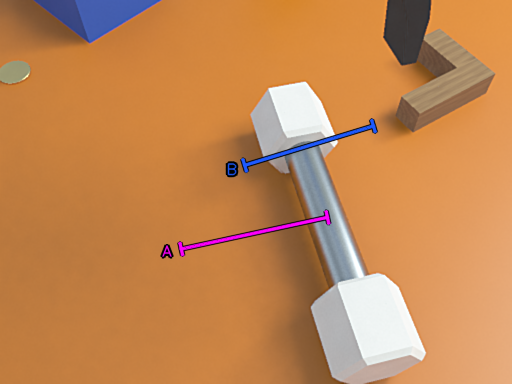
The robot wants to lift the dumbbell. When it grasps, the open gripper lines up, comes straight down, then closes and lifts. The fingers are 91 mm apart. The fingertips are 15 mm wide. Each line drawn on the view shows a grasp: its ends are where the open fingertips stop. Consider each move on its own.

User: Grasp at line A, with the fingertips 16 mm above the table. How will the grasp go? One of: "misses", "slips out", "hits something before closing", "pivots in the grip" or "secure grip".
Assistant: hits something before closing

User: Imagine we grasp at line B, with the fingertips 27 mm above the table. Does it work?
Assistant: No.
